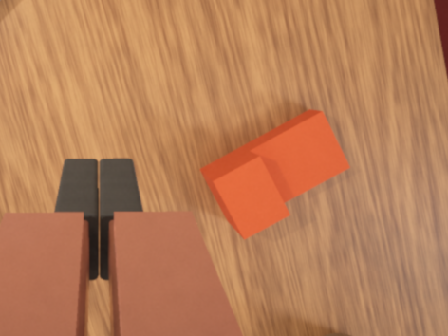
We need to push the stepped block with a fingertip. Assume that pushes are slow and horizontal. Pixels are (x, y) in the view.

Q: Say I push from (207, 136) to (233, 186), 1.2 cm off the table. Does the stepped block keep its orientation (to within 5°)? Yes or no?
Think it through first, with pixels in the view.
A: In the view, it goes mostly down.
The center of mass is at (265, 175).
The push's line passes left of the center of mass.
Pushing down, left of the center of mass, turns it counterclockwise.
Answer: No
